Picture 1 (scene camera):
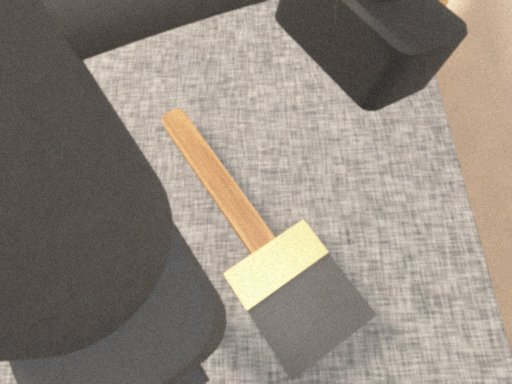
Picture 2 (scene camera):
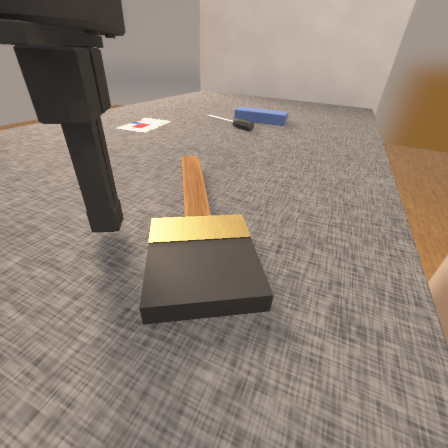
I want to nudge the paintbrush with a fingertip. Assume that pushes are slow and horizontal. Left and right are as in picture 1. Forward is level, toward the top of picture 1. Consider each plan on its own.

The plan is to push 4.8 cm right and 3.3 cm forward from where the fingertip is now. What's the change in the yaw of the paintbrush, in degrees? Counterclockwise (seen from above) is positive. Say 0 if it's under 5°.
0

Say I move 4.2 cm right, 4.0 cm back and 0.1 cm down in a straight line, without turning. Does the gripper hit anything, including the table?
No.

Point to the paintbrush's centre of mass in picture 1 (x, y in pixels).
(264, 248)

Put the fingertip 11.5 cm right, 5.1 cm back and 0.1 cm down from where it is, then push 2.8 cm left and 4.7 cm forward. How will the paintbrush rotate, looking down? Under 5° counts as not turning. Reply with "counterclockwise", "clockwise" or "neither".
neither

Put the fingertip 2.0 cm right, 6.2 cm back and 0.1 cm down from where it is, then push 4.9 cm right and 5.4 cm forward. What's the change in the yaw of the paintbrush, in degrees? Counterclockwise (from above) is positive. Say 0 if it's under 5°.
13

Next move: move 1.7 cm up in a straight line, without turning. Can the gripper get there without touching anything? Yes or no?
Yes
